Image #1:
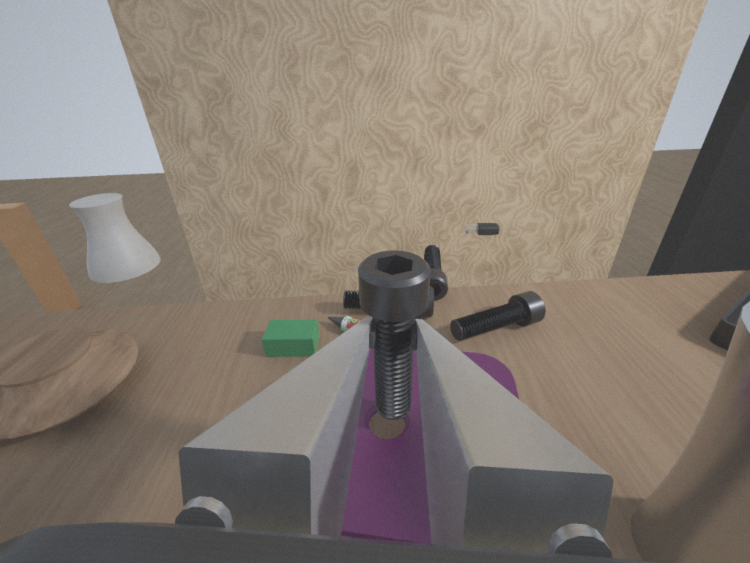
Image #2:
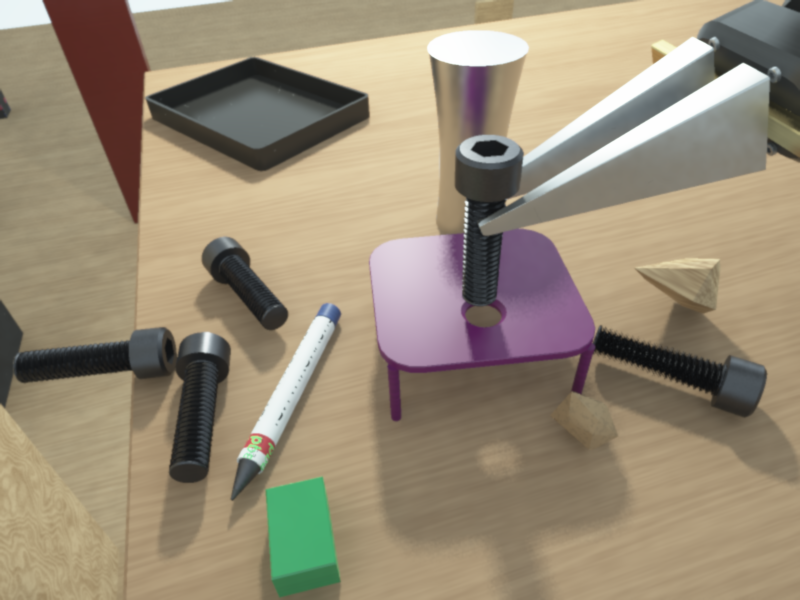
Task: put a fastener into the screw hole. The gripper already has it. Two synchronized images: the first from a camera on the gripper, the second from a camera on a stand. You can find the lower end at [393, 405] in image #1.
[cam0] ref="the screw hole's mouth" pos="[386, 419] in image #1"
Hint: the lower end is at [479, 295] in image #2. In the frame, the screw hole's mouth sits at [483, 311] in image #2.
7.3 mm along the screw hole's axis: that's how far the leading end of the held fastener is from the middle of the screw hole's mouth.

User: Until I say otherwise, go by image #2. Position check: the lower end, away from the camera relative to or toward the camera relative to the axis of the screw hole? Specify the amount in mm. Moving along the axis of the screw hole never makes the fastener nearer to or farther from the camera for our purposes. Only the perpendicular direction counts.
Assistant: 2 mm away

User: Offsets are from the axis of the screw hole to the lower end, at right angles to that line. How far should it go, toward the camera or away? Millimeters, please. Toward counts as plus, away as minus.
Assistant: +2 mm

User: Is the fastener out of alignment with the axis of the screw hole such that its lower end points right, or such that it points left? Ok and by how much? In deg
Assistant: 0 deg
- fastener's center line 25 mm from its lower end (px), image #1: [393, 364]
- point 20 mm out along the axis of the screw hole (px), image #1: [386, 388]
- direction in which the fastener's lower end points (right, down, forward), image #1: [0.02, 0.85, 0.52]
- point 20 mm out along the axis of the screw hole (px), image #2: [486, 277]
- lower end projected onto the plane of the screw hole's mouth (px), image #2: [478, 307]
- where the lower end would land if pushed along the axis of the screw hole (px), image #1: [393, 416]
